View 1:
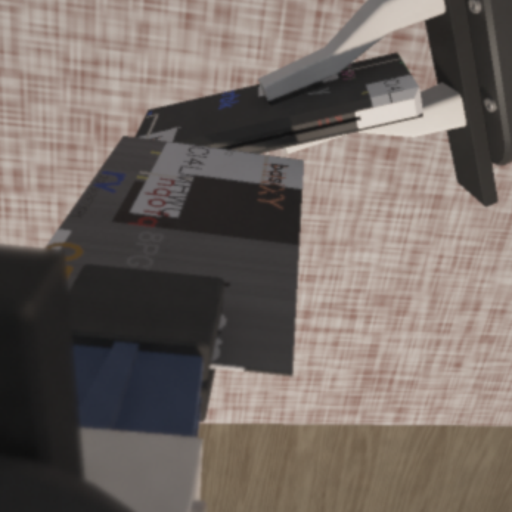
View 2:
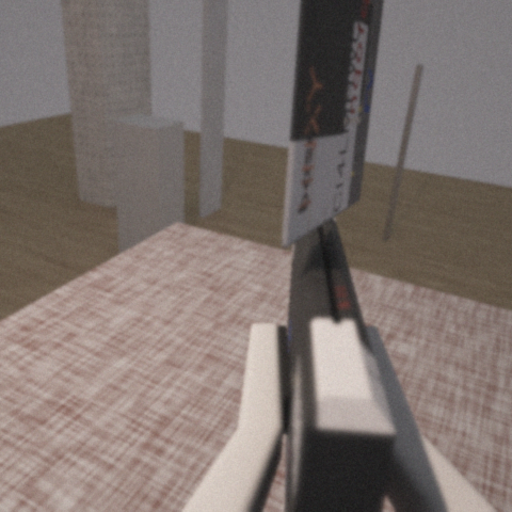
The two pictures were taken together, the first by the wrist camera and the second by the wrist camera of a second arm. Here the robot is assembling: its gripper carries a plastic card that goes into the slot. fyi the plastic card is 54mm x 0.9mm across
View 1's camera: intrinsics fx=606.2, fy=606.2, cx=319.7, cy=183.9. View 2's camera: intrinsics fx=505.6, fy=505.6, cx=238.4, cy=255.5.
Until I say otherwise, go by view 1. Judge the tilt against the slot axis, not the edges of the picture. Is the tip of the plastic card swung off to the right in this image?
Yes.
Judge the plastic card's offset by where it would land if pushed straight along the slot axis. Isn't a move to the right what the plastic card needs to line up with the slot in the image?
Yes
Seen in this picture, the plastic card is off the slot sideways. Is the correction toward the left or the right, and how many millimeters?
Toward the right, 16.7 mm
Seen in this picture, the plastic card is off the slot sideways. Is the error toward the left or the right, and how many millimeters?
Toward the left, 16.7 mm
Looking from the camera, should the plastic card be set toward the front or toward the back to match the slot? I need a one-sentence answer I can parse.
It should be set toward the front.
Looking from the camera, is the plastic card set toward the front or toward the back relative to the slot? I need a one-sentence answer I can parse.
It is set toward the back.
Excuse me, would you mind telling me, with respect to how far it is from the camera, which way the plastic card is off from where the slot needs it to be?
Too far from the camera
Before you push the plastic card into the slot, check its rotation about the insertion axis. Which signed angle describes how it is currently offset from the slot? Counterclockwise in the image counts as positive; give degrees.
-21°
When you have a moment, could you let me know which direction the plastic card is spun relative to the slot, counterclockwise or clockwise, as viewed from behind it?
Clockwise
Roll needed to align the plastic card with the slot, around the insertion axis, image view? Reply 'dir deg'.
ccw 21
